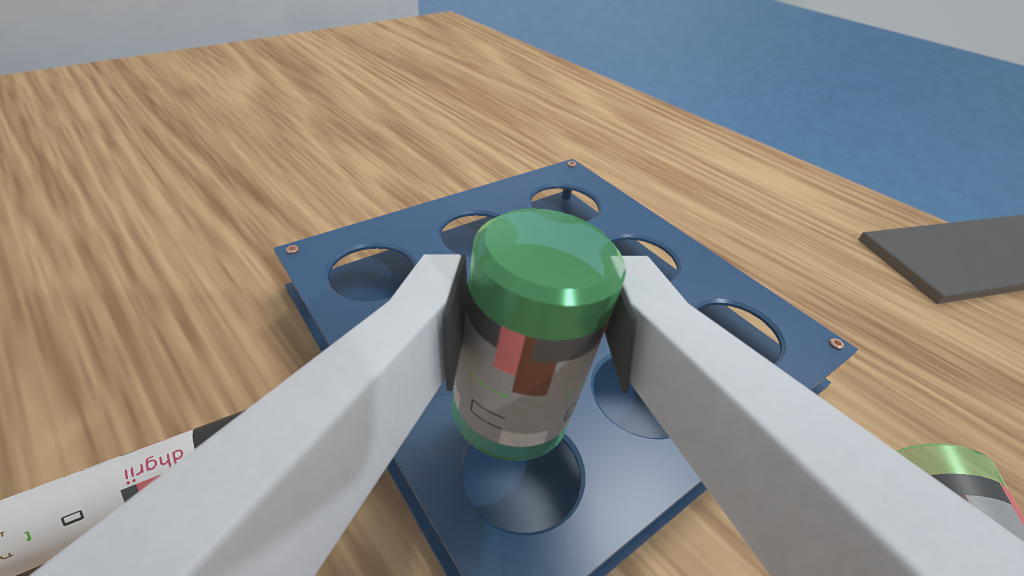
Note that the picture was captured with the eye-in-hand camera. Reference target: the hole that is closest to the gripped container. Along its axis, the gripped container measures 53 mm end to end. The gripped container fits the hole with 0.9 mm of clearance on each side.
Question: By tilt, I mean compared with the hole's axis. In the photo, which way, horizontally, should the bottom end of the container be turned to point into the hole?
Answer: Right
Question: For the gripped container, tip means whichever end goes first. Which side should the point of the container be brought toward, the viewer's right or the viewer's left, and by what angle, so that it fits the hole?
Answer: The viewer's right, 4°
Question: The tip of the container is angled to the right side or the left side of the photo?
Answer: It is angled to the left side.
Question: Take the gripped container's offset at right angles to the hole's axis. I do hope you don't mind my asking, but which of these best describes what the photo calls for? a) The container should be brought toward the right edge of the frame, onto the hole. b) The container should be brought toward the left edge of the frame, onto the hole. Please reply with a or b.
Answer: a
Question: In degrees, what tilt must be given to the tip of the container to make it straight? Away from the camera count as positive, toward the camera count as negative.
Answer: +3°
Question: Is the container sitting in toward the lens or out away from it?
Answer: out
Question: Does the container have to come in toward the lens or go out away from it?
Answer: in
